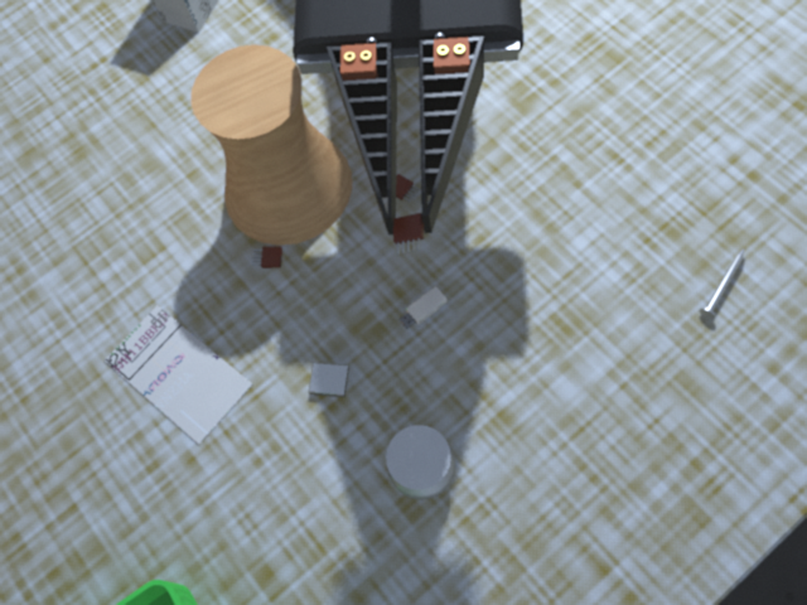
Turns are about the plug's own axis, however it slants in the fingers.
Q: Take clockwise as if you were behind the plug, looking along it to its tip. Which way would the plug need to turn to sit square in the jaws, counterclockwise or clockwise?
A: counterclockwise
